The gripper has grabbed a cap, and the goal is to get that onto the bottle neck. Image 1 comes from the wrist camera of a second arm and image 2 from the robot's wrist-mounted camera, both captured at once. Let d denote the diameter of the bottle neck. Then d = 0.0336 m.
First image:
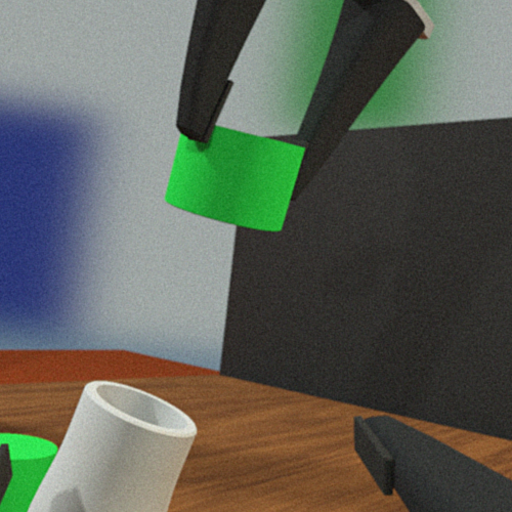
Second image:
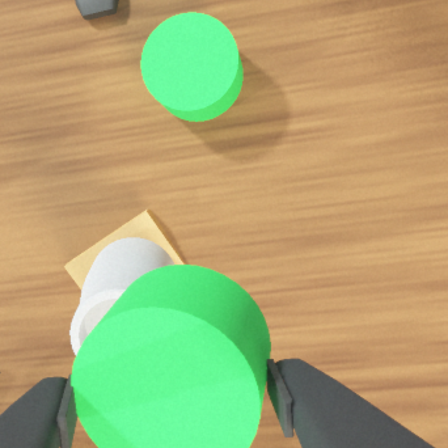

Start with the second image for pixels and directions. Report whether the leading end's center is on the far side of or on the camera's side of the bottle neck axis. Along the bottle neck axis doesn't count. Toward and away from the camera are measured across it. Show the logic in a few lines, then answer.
The second image: leading end at [188, 341], bottle neck at [119, 337]
The first image: leading end at [222, 214], bottle neck at [142, 406]
Let g be the gap along the axis, d the offset away from the second image's camera, and s the offset to the right in the second image
s ≈ 19.3 mm
In the second image it looks -3.1 mm out along the axis: 0.4 g + 0.91 d - 0.1 s = -3.1
In the first image it looks 66.1 mm out along the axis: 0.97 g - 0.21 d + 0.14 s = 66.1
Solving: g = 59.4 mm, d = -27.4 mm
=> Camera's side
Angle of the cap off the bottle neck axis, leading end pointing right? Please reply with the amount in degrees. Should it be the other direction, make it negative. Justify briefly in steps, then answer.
Leading end at [188, 341]
20 mm back along its center line: [169, 382]
If it were straight, that would be at [188, 380]
The difference has a component of 18.2 px left
At about 4.81 px/mm, that's 18.2 / 4.81 = 3.8 mm
Its rear end leans asin(3.8 / 20) = 11° that way, so its leading end points right
=> +11
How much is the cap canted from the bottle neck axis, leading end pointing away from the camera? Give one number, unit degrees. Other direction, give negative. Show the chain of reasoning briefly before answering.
Leading end at [188, 341]
20 mm back along its center line: [169, 382]
If it were straight, that would be at [188, 380]
The difference has a component of 6.3 px away from the camera
At about 4.43 px/mm, that's 6.3 / 4.43 = 1.4 mm
Its rear end leans asin(1.4 / 20) = 4° that way, so its leading end points towards the camera
=> -4
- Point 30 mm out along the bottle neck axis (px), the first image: [181, 307]
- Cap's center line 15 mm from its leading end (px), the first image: [234, 168]
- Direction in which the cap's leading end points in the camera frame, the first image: [-0.24, 0.94, 0.23]
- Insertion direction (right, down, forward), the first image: [-0.37, 0.93, 0.08]
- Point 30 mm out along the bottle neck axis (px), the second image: [108, 377]
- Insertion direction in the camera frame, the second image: [0.06, -0.22, 0.97]
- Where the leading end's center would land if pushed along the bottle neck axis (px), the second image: [188, 268]
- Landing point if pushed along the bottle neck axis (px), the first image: [154, 382]
